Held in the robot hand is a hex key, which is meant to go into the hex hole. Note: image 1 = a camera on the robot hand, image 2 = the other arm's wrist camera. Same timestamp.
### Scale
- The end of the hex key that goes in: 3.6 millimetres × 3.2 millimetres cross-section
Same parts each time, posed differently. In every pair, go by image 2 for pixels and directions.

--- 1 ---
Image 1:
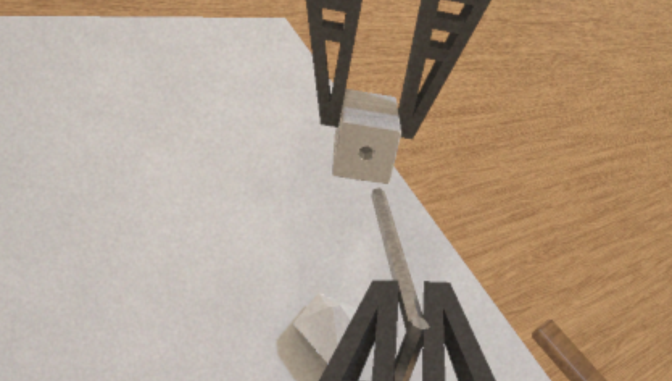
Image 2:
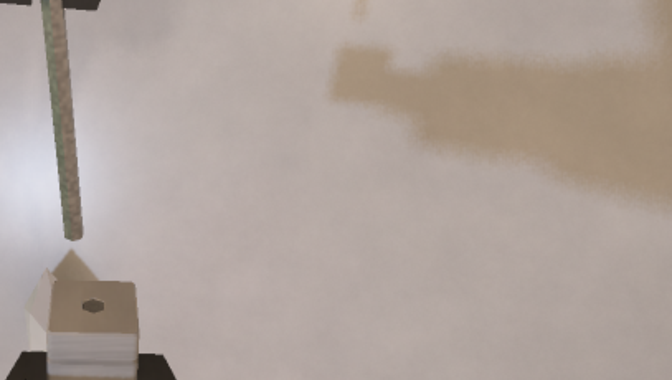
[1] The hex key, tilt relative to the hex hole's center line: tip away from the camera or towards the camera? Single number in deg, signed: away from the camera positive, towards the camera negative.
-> +5

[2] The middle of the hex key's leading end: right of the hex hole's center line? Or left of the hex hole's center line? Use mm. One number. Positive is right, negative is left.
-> -3.6

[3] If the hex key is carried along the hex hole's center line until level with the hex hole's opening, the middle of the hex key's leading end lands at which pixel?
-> (73, 289)

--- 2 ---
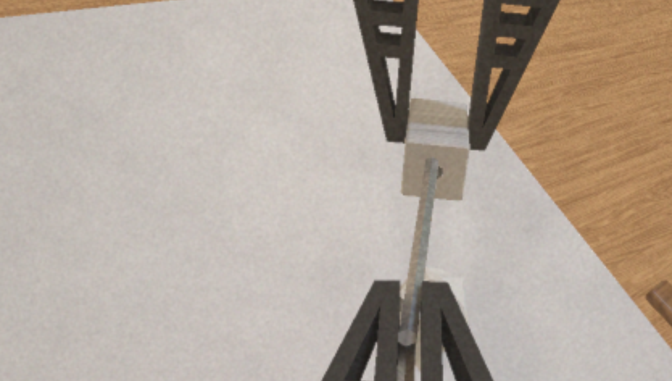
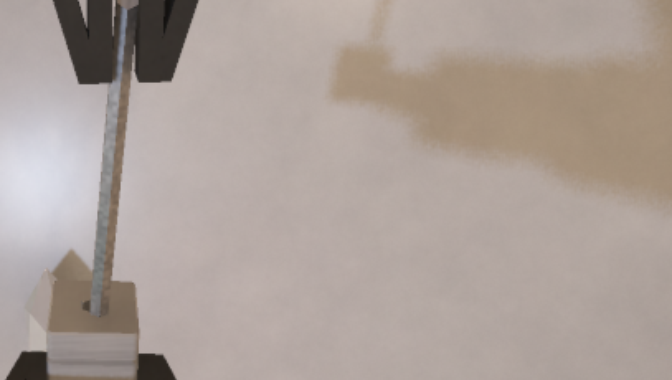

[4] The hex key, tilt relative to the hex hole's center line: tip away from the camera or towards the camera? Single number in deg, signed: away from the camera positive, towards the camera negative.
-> -3

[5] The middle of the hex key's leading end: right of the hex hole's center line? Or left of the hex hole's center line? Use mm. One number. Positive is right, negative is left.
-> +0.9

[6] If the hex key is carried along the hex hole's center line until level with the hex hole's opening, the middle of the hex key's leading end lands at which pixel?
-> (98, 317)
